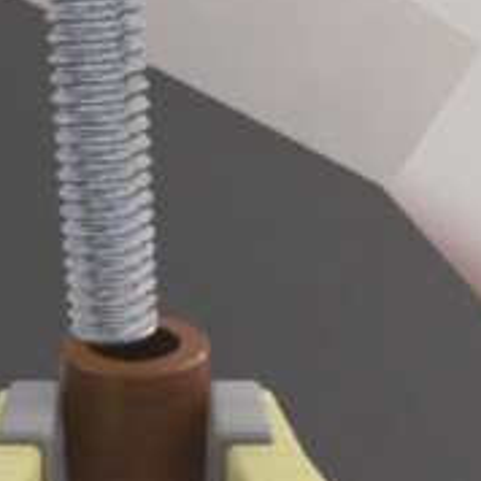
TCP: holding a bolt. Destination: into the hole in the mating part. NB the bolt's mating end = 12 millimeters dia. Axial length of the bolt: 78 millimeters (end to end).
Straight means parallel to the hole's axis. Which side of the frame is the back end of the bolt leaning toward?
Left

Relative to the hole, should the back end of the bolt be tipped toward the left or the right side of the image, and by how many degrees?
Toward the right side, 2.0 degrees

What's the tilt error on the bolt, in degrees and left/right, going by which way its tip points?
2.0° right

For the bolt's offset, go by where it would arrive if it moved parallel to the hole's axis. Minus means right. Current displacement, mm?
2.7 mm

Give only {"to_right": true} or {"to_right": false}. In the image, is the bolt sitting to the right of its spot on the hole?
{"to_right": false}

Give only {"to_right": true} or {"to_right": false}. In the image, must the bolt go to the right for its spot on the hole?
{"to_right": true}

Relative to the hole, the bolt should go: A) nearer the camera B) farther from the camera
A

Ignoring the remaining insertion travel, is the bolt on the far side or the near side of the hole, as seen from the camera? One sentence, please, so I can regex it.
It is on the far side.
